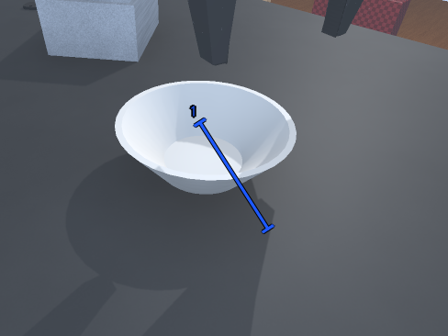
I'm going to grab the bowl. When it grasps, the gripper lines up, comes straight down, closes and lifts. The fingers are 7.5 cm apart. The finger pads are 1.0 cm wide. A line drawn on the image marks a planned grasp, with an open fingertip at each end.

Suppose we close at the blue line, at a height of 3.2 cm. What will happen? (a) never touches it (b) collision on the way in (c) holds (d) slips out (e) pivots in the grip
a
